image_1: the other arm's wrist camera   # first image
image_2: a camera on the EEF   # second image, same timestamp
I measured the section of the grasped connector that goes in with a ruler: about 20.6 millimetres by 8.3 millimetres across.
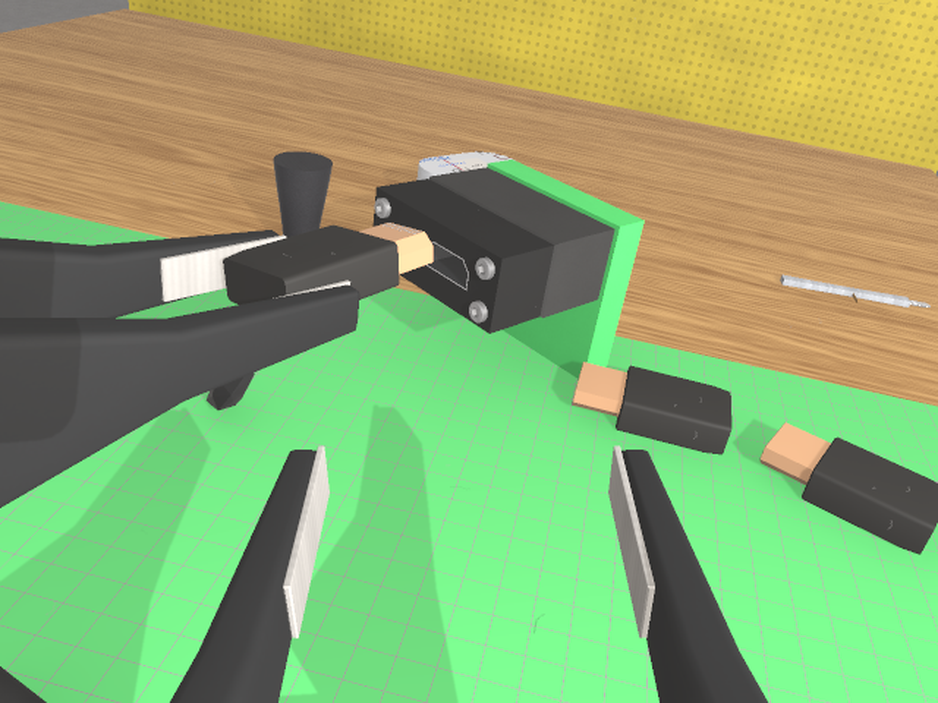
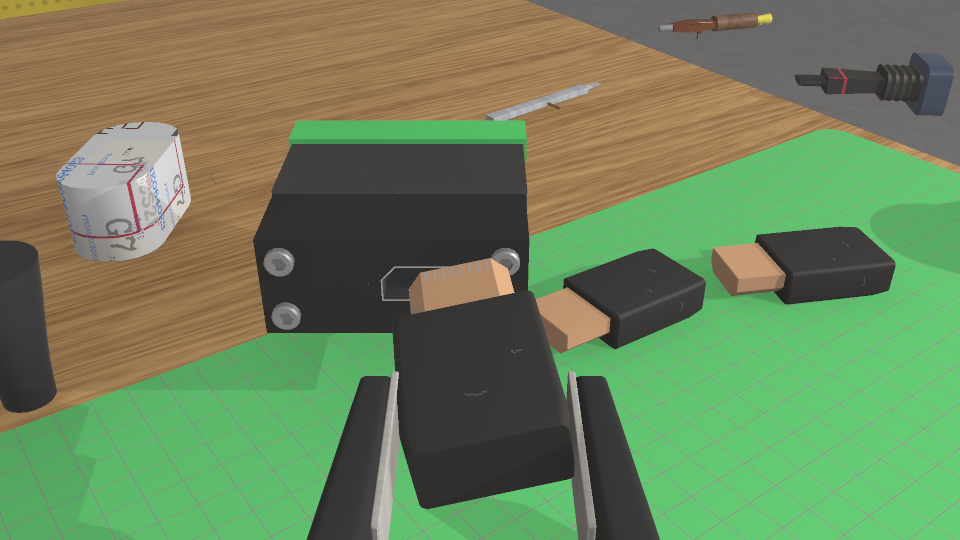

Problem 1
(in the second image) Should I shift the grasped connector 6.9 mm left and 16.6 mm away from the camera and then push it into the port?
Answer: Not yet. Swing the grasped connector's rear end 7° left, pivoting on its leading end. Roll it 10° clockwise, as seen from its rear end. Then make that move, and push it straight in.
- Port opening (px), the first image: (446, 263)
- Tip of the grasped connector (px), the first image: (407, 240)
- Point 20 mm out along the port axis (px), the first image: (397, 275)
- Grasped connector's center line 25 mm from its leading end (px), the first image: (342, 262)
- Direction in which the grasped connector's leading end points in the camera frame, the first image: [0.65, -0.32, 0.69]
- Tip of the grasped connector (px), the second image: (458, 281)
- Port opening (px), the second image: (427, 283)
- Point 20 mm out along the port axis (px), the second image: (422, 333)
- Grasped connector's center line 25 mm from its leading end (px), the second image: (472, 356)
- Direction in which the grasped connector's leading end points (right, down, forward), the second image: [-0.12, -0.53, 0.84]
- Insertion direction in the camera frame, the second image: [0.00, -0.52, 0.85]
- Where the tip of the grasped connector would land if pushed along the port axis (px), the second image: (461, 224)
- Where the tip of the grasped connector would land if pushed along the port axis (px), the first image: (469, 227)

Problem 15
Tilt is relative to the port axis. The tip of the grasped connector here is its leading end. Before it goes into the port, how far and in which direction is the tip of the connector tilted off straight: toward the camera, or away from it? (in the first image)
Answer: 6° away from the camera
